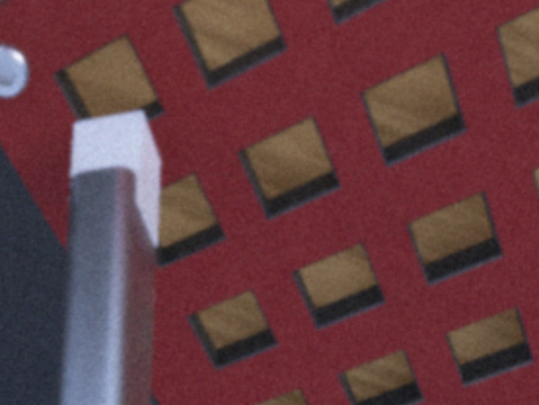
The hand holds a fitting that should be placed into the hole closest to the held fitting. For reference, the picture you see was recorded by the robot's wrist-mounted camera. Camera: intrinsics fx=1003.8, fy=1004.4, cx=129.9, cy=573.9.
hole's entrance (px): (109, 93)
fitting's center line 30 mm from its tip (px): (106, 376)
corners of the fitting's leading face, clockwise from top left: (74, 121), (143, 109), (160, 158), (95, 168)
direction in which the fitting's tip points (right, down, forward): [0.04, -0.95, 0.30]
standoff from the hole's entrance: 4.1 mm
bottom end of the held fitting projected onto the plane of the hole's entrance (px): (121, 125)

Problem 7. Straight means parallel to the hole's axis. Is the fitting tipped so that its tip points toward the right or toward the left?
Its tip points toward the left.

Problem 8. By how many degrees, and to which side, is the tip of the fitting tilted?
6° to the left

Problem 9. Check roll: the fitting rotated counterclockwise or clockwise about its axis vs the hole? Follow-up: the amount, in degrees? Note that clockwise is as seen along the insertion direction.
clockwise, 14°

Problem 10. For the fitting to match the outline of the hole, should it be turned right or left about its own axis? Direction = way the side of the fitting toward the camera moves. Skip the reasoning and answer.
left

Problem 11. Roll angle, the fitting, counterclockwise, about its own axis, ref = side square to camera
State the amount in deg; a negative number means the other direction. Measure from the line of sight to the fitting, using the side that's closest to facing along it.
18

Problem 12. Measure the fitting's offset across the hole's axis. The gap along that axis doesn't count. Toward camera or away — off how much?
3.2 mm away from the camera.

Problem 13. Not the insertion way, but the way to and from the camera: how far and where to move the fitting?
3.2 mm closer to the camera

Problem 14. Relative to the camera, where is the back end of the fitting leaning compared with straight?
Away from the camera

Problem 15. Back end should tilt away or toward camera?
toward

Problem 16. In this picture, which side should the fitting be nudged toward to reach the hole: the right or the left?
It should be nudged toward the left.
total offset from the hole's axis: 3.7 mm
